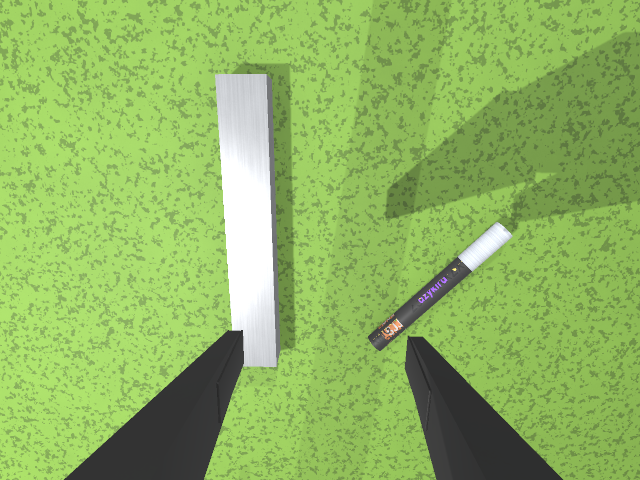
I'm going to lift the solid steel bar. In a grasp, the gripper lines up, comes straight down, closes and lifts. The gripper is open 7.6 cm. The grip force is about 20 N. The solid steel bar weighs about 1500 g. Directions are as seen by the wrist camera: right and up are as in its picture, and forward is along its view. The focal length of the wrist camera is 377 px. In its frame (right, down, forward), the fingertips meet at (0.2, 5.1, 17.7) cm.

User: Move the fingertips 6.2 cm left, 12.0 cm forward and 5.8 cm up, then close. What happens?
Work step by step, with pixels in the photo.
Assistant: Open fingertips: (195, 229) and (291, 232)
Their height above the table: 1.2 cm
Way in: clear.
The fingers overlap it by 1.3 cm from their tips.
Width at the pads: 3.4 cm
Once gripped, the pads press on it head-on.
Weight: about 1500 g
Center of mass: (252, 231), 0.0 cm horizontally from the middle of where it's gripped
The pads can hold that.
Answer: It's held firmly, and lifts cleanly.
